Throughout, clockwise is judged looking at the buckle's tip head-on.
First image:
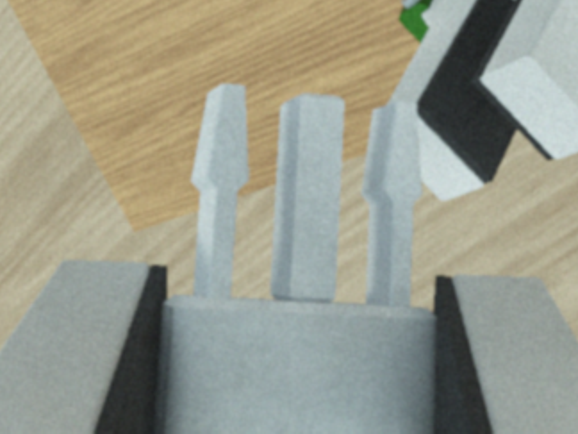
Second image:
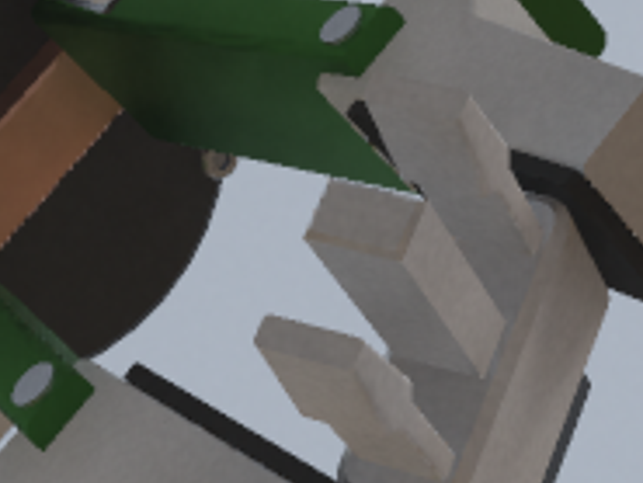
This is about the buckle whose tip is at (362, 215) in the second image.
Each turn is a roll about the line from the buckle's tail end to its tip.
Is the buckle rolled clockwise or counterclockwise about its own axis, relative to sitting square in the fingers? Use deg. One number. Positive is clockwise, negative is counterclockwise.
-17
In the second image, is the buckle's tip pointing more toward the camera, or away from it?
toward
